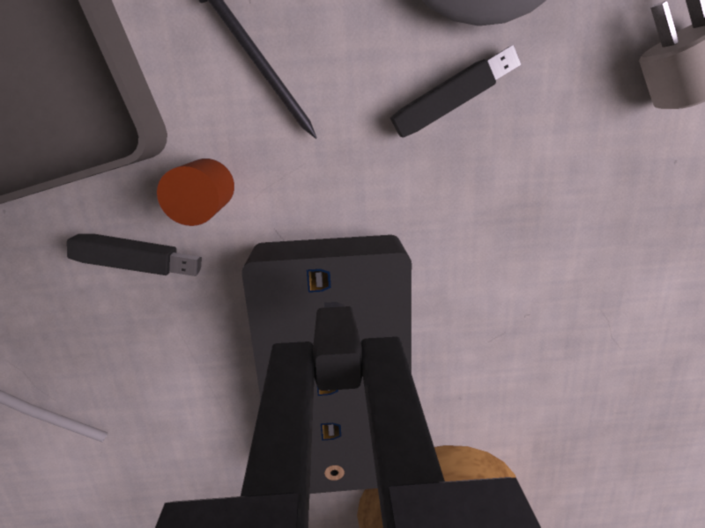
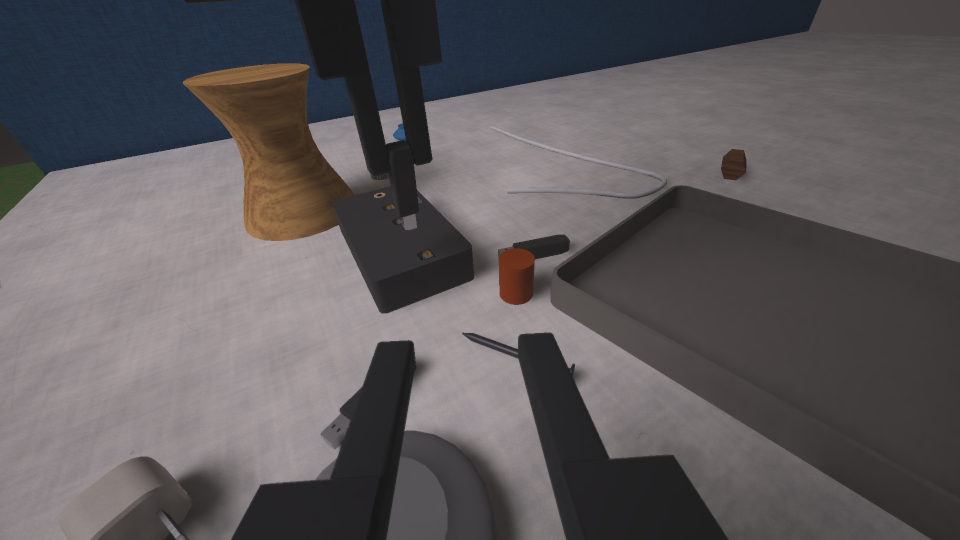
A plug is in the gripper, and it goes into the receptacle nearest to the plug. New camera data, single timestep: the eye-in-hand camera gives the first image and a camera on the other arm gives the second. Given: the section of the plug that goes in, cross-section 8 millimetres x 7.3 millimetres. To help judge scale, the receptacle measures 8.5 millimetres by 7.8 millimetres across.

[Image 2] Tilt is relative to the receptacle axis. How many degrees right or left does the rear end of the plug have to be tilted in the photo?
2° left.
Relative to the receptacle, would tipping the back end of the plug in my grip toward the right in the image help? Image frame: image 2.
No
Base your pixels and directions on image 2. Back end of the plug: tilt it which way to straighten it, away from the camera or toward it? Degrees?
Away from the camera, 11°
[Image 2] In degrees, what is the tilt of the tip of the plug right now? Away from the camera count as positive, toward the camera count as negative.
+11°
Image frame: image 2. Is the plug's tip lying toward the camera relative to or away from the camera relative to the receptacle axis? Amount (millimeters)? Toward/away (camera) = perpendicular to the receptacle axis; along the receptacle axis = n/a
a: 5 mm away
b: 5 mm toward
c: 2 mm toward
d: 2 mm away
d
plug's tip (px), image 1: x=334, y=312
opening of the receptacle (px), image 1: x=319, y=280
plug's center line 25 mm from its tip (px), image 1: x=336, y=333
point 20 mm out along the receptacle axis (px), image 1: x=318, y=301
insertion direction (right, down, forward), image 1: [-0.06, -0.34, 0.94]
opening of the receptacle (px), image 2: x=425, y=254
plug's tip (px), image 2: x=409, y=225
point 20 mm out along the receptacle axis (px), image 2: x=420, y=228
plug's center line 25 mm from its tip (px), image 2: x=404, y=192
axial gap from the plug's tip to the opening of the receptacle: 22 mm
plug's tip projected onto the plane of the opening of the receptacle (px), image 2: x=414, y=254
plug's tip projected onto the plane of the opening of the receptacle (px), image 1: x=333, y=288
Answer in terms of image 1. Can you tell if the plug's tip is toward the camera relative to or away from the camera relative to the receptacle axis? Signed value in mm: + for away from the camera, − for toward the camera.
4
